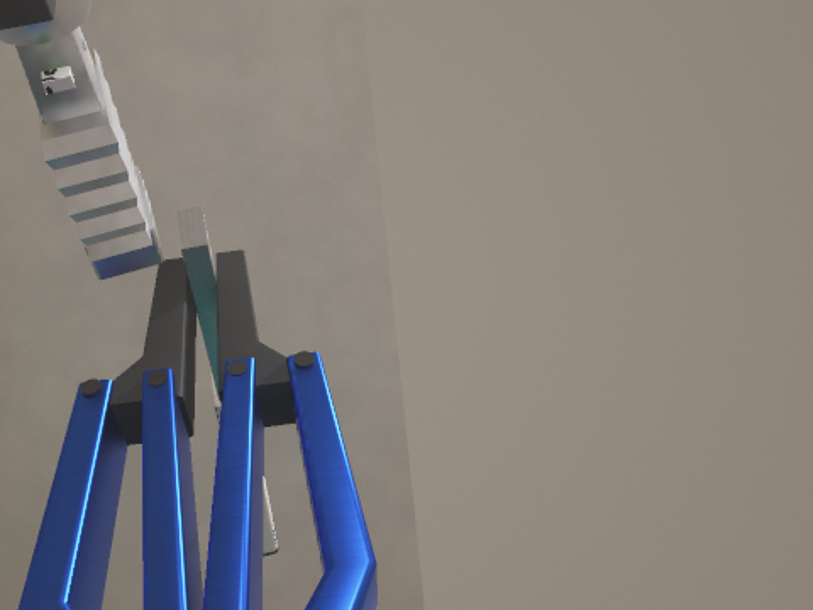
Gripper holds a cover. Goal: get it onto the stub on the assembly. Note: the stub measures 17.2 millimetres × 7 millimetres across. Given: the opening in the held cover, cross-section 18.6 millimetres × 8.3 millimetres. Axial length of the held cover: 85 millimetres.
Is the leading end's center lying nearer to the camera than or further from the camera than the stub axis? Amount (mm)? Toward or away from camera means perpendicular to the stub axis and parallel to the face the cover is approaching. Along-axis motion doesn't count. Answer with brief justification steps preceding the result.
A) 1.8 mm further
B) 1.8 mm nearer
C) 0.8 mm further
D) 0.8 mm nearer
Leading end at x=125, y=237, stub at x=191, y=226
Gap along the axis ≈ 3.1 mm
Pushed straight on, it lands at x=128, y=247
Its miss has a component of 4.1 px nearer to the camera
Scale that way ≈ 2.29 px/mm
Offset = 4.1 / 2.29 = 1.8 mm
Answer: B
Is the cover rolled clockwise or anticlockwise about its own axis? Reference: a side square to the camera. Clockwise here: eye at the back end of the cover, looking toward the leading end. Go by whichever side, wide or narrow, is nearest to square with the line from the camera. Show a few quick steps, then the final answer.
Across its leading end, its midline runs from x=93, y=246 to x=156, y=229
Square to the camera, that would run from x=93, y=248 to x=156, y=227
So it's rolled about 6° clockwise
Answer: Clockwise
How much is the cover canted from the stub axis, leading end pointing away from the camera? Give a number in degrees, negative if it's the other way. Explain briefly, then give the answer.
Leading end at x=125, y=237
50 mm back along its center line: x=55, y=51
If it were straight, that would be at x=62, y=42
The difference has a component of 6.2 px nearer to the camera
At about 1.82 px/mm, that's 6.2 / 1.82 = 3.4 mm
Its back end leans asin(3.4 / 50) = 4° that way, so its leading end points further from the camera
Answer: +4
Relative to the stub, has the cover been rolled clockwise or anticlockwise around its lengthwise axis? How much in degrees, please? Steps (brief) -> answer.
Across its leading end, its midline runs from x=93, y=246 to x=156, y=229
Matched to the stub, that would run from x=93, y=244 to x=157, y=231
So it's rolled about 6° anticlockwise
Answer: 6° anticlockwise
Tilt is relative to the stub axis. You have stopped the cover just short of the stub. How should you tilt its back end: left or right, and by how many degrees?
Right, 2°
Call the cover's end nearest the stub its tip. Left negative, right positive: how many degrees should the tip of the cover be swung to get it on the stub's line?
-2°
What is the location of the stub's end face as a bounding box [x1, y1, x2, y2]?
[176, 206, 208, 249]
